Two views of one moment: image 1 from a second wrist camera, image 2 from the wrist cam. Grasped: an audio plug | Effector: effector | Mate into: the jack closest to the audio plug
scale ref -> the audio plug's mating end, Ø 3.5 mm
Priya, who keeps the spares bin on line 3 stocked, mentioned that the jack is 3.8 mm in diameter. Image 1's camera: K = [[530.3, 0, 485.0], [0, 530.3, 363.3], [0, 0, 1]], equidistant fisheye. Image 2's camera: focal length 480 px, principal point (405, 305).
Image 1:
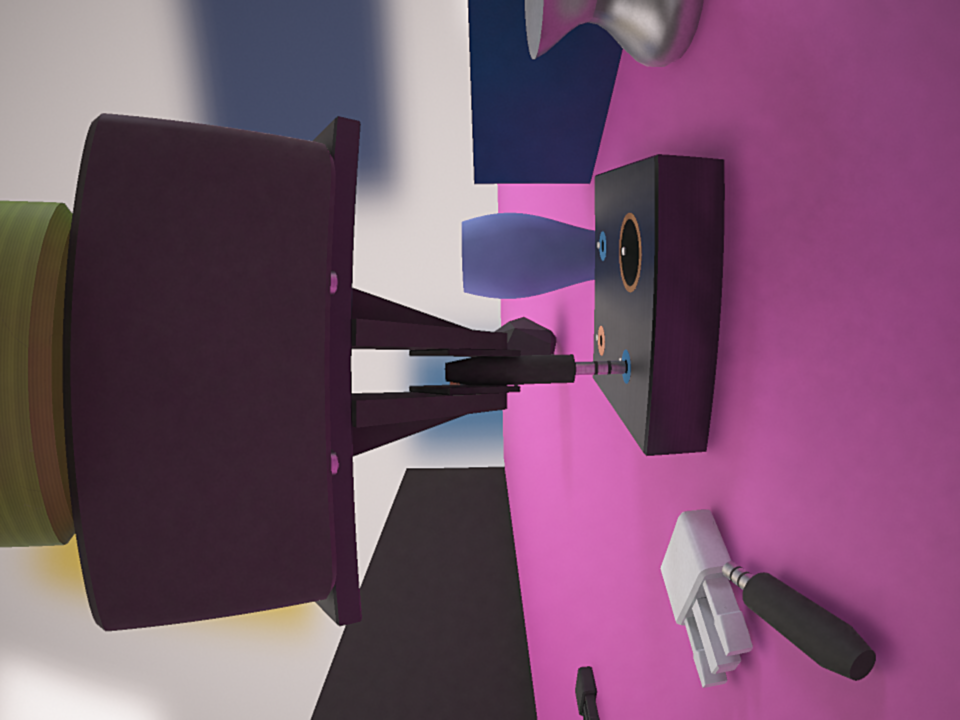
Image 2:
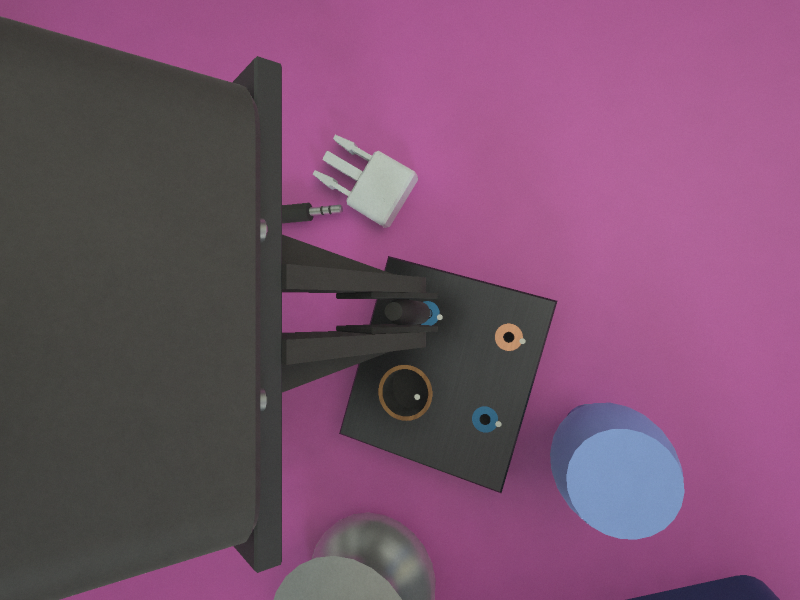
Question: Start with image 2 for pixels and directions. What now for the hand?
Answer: It's lined up and straight, so slide it straight in.
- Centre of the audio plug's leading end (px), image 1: (625, 367)
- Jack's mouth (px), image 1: (626, 366)
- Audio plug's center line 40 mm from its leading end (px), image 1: (471, 371)
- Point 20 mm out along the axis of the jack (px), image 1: (550, 368)
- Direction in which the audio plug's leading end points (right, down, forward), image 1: [1.00, -0.03, 0.00]
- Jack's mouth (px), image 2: (427, 313)
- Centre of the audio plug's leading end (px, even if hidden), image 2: (427, 313)
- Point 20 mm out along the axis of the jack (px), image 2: (415, 312)
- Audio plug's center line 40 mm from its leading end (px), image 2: (399, 311)
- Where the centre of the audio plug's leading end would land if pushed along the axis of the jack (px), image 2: (427, 313)
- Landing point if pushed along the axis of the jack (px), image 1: (626, 367)
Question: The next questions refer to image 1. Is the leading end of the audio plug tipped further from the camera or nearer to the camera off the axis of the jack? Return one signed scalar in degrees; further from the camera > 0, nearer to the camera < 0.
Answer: 0
